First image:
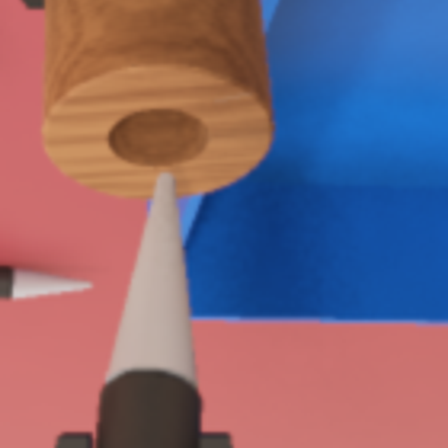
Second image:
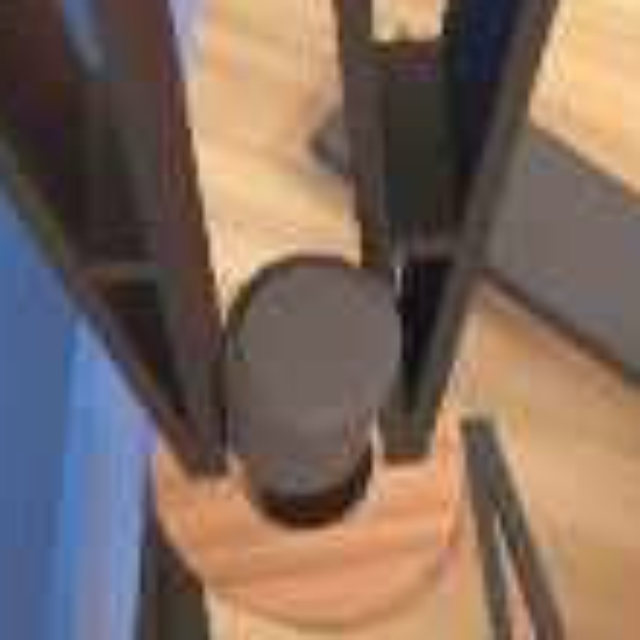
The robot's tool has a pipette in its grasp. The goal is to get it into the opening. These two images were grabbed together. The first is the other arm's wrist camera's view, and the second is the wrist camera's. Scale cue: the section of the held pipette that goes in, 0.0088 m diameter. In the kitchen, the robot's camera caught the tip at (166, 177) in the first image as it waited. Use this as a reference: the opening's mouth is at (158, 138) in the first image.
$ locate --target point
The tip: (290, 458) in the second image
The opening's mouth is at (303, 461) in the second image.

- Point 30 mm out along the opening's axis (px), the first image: (169, 408)
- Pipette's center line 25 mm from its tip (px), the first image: (150, 407)
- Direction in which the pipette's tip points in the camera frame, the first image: [0.08, -0.72, 0.69]
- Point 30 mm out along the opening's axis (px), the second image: (270, 419)
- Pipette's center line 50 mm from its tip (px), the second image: (306, 372)
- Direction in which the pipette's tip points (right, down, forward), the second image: [0.00, 0.18, 0.98]
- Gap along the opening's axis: 5 mm
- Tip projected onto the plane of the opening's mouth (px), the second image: (295, 464)
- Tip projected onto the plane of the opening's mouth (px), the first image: (164, 137)
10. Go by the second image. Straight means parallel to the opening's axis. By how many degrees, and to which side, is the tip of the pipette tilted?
6° to the left
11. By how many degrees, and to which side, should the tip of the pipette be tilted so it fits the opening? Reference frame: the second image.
6° to the right
